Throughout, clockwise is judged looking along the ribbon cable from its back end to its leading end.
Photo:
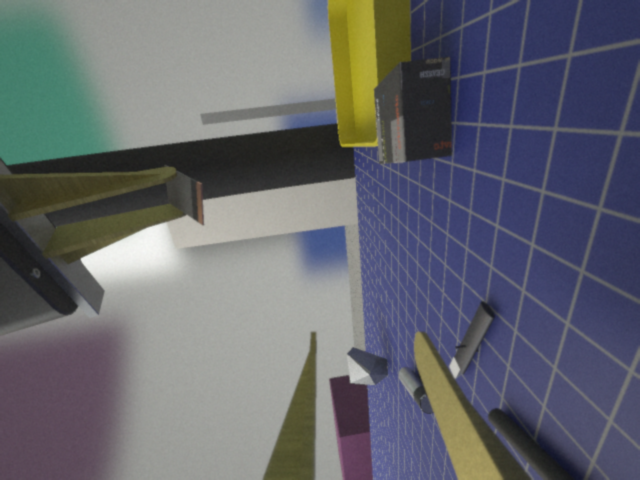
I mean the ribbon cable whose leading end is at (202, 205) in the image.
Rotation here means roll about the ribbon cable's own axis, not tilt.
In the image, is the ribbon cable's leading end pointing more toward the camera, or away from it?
Toward
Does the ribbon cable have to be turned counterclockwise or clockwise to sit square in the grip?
Clockwise
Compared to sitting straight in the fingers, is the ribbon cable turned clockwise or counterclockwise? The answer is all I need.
Counterclockwise
